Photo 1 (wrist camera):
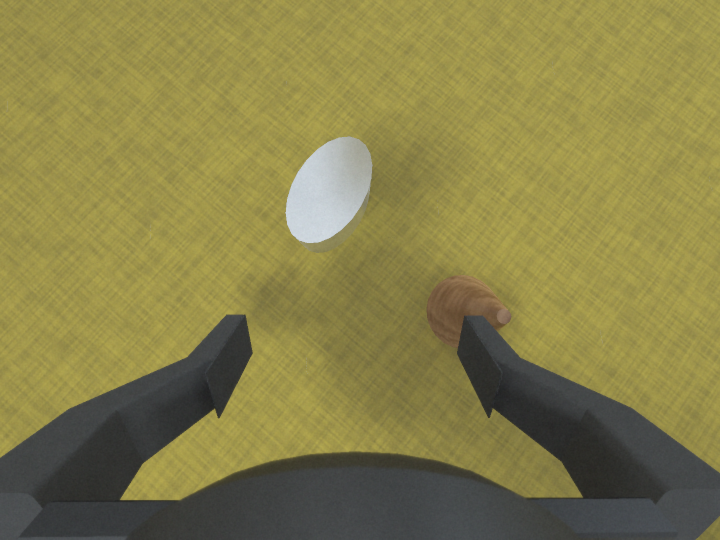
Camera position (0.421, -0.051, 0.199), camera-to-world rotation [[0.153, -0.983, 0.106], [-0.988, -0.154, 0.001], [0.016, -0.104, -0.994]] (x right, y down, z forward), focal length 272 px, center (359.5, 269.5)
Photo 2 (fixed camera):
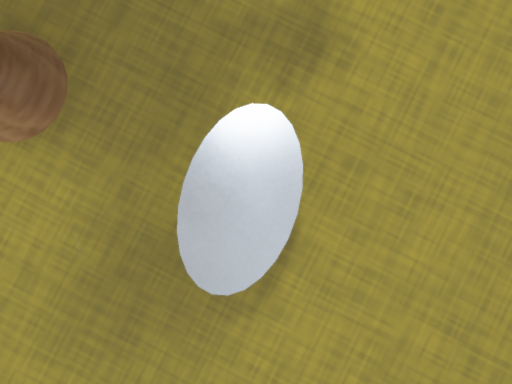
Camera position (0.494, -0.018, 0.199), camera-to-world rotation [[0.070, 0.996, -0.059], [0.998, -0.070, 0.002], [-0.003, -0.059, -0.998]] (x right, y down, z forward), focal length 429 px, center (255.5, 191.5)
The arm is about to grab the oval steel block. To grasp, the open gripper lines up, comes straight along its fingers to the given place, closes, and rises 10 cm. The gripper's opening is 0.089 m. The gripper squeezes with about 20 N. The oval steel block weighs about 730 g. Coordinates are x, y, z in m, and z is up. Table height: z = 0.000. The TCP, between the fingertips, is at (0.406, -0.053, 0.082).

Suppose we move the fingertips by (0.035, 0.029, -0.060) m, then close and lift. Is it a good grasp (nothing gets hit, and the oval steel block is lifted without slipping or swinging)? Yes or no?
No

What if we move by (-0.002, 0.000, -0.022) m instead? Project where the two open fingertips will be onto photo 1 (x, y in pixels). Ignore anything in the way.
(265, 331) and (443, 332)

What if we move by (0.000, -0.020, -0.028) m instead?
(307, 333) and (477, 333)
